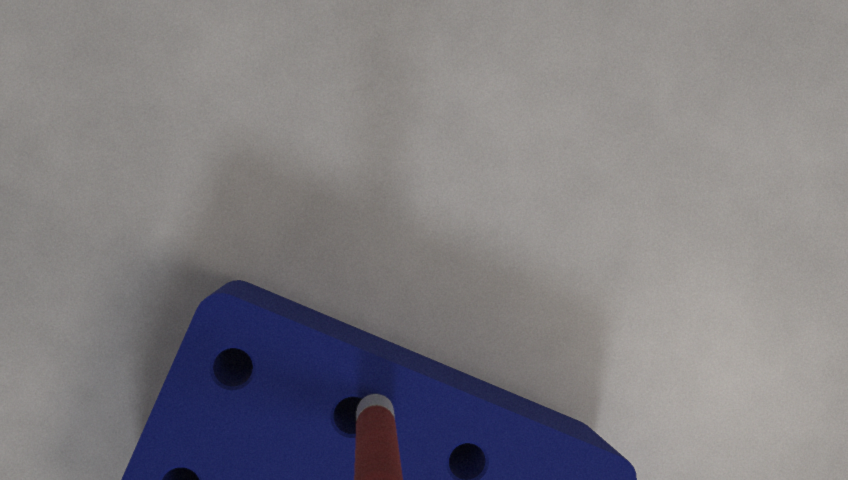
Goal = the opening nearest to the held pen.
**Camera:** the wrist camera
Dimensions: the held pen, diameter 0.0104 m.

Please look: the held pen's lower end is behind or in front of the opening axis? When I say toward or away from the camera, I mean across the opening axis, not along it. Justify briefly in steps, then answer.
Leading end at (375, 411), opening at (352, 416)
Gap along the axis ≈ 1.4 mm
Pushed straight in, it lands at (374, 409)
Its miss has a component of 2.5 px toward the viewer
Scale that way ≈ 3.47 px/mm
Offset = 2.5 / 3.47 = 0.7 mm
Answer: In front
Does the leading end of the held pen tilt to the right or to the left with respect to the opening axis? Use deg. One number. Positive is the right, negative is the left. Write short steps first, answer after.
Leading end at (375, 411)
50 mm back along its center line: (378, 477)
If it were straight, that would be at (387, 472)
The difference has a component of 9.7 px to the left
At about 4.63 px/mm, that's 9.7 / 4.63 = 2.1 mm
Its rear end leans asin(2.1 / 50) = 2° that way, so its leading end points to the right
Answer: +2
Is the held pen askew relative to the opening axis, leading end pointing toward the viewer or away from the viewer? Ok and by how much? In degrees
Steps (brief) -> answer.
If it were straight, the held pen would be seen about 16° from end-on
It's seen about 16° from end-on
Its rear end leans 16 - 16 = 0°
Answer: 0°
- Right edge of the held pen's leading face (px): (389, 408)
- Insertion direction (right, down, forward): [-0.12, -0.04, 0.99]
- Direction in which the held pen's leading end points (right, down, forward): [-0.08, -0.06, 1.00]
